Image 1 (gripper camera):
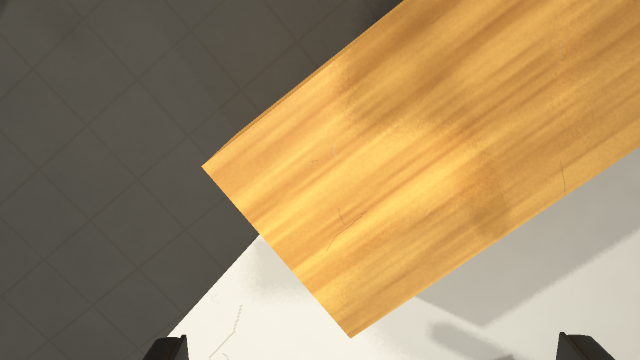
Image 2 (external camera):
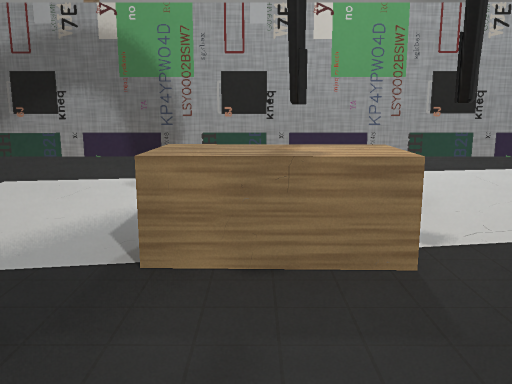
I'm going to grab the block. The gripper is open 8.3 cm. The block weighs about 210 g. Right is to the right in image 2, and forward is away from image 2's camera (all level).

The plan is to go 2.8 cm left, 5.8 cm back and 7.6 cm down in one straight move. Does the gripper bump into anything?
Yes
